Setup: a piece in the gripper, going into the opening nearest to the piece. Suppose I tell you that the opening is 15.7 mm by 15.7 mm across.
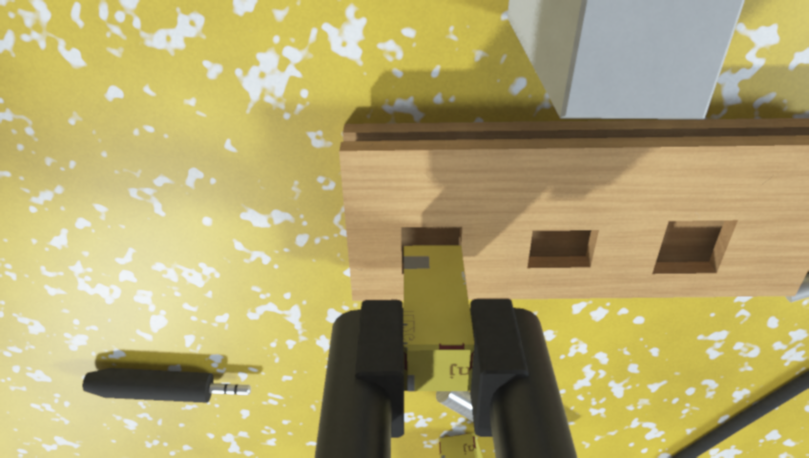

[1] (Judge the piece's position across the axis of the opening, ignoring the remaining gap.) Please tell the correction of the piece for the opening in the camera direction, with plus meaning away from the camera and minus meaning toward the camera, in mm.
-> -0.7 mm
